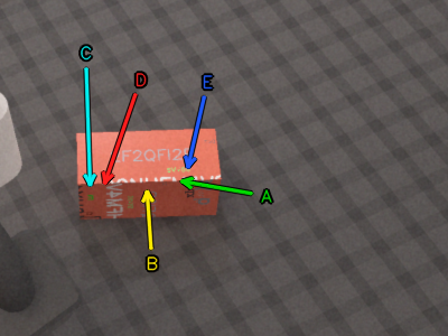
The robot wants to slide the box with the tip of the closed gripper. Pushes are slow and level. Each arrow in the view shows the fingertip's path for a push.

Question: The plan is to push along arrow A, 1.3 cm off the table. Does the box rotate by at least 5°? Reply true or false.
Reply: false
